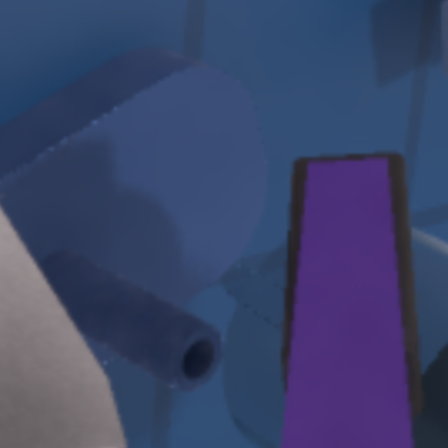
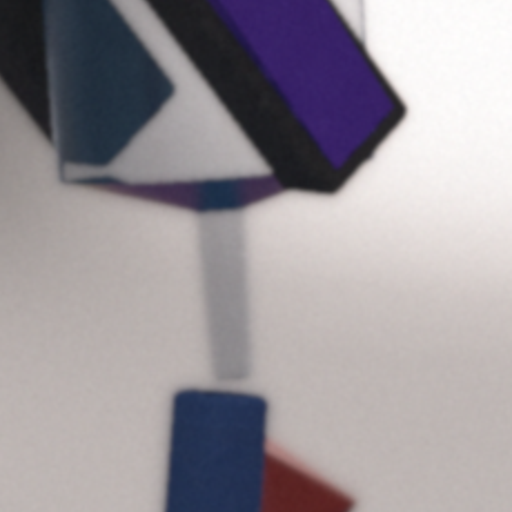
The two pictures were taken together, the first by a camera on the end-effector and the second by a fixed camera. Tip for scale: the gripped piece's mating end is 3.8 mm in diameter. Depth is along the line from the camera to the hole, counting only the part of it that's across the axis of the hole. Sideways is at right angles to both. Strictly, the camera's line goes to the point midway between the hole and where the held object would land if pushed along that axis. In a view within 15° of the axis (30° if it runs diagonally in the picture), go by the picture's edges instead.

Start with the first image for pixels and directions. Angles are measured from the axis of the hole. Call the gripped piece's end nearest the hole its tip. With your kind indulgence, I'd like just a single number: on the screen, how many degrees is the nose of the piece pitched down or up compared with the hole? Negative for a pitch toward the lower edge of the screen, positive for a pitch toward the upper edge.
+3°
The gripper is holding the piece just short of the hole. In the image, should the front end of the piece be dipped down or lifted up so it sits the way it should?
down
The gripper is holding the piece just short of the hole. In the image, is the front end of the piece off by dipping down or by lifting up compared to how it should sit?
up
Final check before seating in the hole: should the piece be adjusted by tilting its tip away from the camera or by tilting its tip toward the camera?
It should be adjusted by tilting its tip 8° toward the camera.
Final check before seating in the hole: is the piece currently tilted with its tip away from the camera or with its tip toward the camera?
It is tilted with its tip 8° away from the camera.
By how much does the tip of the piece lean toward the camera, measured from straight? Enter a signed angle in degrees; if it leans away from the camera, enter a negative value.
-8°
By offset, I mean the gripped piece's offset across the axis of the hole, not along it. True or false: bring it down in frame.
True
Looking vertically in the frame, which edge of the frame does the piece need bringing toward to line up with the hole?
The bottom edge
